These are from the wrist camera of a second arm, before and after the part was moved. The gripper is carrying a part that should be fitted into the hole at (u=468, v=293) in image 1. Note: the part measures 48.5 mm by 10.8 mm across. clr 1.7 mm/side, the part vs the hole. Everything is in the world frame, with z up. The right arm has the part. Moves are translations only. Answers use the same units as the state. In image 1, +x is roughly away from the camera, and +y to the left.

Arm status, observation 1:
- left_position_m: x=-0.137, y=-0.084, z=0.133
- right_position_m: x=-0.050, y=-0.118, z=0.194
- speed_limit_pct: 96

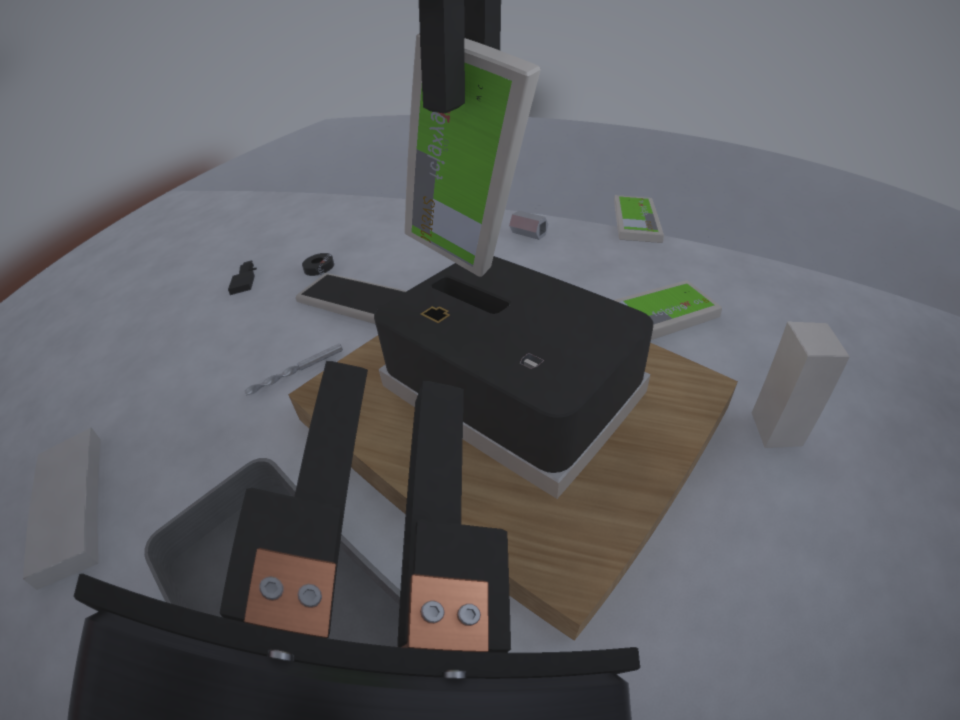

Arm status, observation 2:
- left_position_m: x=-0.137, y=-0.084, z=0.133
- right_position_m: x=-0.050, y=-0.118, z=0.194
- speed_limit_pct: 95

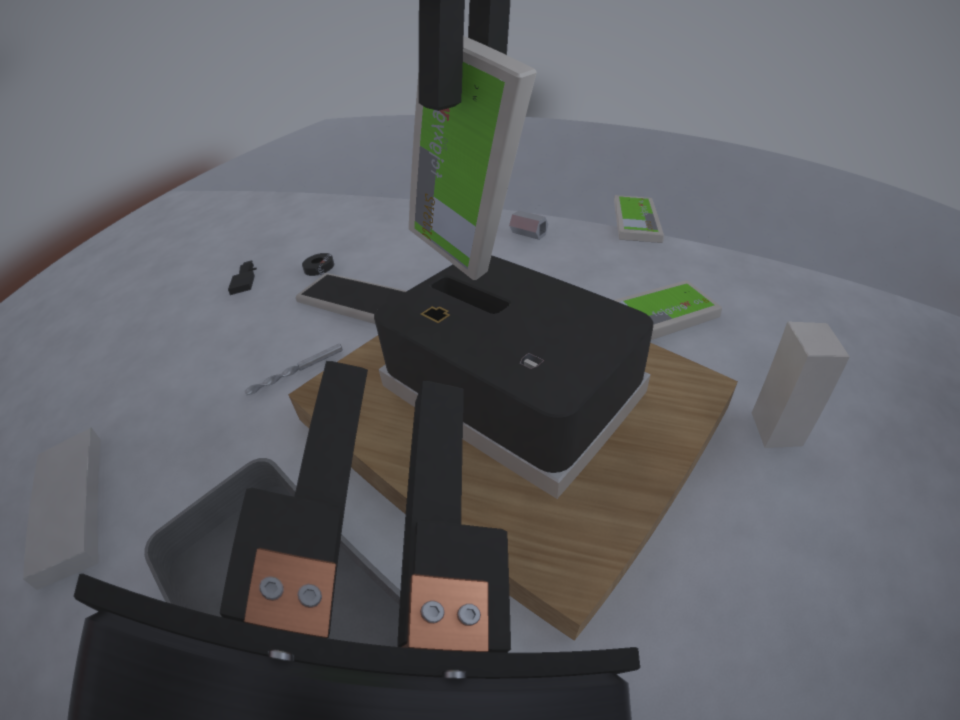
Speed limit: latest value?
95%
